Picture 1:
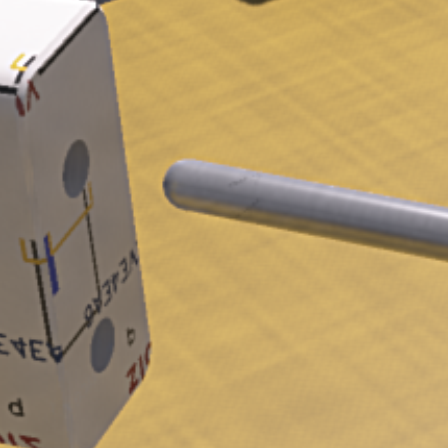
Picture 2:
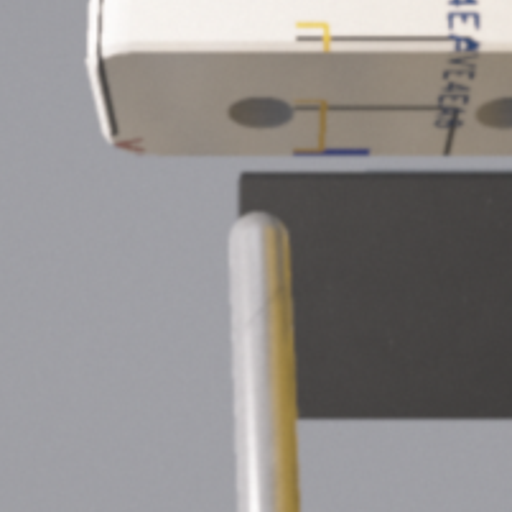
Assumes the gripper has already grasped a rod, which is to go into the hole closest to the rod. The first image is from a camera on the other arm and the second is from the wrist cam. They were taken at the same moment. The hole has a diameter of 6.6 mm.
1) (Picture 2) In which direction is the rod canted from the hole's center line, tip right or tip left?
left

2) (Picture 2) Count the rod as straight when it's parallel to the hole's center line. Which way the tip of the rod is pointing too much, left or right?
It points too much to the left.
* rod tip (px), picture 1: (165, 180)
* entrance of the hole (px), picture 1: (76, 169)
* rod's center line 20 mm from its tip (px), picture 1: (336, 213)
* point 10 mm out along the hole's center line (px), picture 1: (158, 181)
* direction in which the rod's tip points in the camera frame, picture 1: [-0.92, -0.21, 0.33]
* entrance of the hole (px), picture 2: (260, 113)
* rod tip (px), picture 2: (257, 215)
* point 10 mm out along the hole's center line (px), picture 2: (260, 207)
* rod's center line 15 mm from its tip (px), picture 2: (263, 365)
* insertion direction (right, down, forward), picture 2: [0.01, -0.95, 0.31]
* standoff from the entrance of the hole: 10.9 mm
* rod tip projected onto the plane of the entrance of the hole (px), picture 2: (258, 112)
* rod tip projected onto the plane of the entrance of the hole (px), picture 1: (76, 166)

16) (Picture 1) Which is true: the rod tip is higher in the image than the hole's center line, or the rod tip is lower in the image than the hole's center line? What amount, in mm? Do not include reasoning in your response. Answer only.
0.2 mm higher

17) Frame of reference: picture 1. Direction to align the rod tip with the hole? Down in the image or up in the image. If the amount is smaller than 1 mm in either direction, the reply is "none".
none

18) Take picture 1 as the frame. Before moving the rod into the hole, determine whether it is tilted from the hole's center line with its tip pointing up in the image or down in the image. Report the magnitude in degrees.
2° up

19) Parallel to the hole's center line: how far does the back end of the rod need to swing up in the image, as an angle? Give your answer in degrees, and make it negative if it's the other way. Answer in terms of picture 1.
2
